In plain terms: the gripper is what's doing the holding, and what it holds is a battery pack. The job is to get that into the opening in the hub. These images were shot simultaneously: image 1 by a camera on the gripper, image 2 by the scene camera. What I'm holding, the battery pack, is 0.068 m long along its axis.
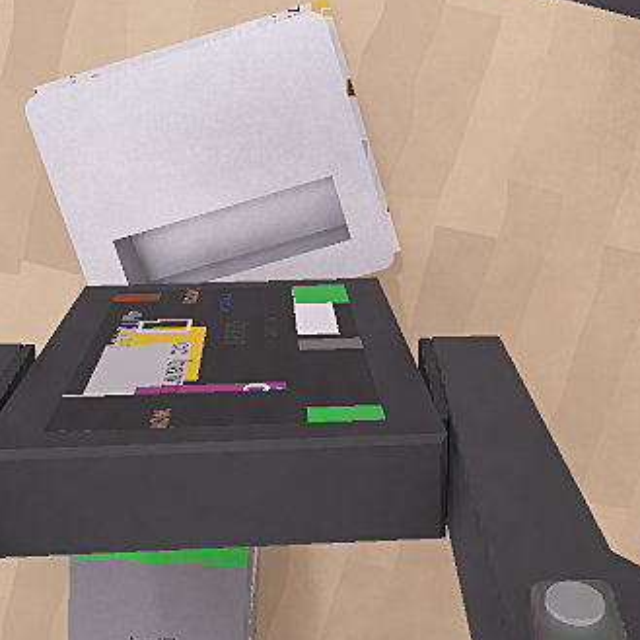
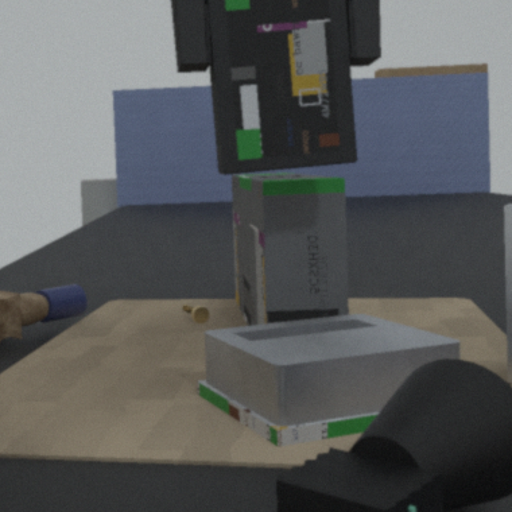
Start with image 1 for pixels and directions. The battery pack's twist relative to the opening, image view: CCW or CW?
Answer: CW
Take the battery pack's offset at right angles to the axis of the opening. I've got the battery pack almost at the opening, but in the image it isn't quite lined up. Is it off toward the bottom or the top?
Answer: top
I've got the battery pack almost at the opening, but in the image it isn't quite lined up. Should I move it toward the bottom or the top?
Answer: bottom
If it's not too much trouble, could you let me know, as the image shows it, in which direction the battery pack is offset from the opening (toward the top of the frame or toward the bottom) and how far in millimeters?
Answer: Toward the top of the frame, 1 mm
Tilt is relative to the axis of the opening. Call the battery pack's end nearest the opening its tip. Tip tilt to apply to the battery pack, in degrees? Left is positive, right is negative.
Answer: -3°
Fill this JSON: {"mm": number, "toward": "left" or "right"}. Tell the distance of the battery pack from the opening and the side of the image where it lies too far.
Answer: {"mm": 5, "toward": "right"}
